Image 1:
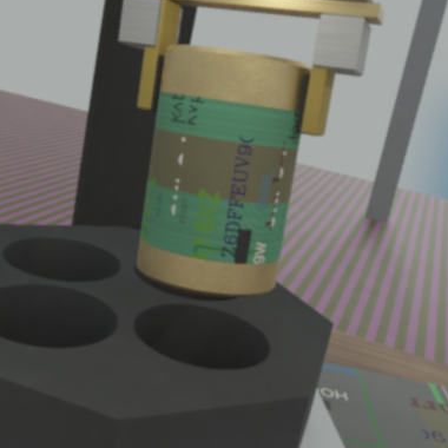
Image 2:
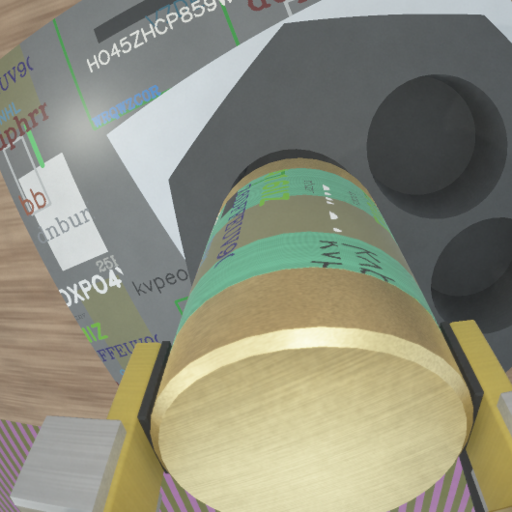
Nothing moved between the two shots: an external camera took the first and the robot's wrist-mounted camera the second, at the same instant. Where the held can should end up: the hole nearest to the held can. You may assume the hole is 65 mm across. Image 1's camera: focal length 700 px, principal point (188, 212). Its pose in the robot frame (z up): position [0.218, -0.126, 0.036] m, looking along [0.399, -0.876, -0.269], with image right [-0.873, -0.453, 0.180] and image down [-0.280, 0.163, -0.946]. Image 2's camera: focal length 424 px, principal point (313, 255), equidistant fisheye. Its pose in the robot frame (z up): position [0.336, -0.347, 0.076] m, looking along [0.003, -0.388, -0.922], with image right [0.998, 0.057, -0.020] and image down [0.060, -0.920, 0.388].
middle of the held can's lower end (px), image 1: (205, 276)
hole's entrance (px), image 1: (202, 334)
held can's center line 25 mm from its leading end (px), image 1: (213, 223)
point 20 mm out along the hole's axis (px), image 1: (210, 294)
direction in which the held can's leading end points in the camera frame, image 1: [-0.14, 0.98, 0.16]
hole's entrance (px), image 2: (295, 221)
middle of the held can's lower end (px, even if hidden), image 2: (298, 237)
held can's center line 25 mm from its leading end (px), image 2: (301, 270)
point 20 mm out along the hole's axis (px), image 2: (292, 236)
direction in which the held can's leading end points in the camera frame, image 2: [-0.06, -0.47, 0.88]
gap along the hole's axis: 28.8 mm
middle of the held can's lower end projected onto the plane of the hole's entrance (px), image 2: (302, 215)
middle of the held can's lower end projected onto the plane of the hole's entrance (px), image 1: (193, 333)

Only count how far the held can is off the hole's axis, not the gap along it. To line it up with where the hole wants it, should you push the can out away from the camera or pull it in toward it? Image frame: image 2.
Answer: Push out

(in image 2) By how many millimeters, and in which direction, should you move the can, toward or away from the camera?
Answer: 3.3 mm away from the camera

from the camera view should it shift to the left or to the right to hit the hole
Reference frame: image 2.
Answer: to the left

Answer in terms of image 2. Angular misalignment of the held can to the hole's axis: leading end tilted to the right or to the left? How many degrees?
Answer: 5° left

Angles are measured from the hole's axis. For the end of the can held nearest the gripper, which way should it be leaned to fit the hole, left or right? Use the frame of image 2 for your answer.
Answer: left

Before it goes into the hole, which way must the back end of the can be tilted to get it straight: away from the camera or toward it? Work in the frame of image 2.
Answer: The back end must be tilted 4° toward the camera.

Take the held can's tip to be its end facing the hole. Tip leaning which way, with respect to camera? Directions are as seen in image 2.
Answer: Toward the camera.
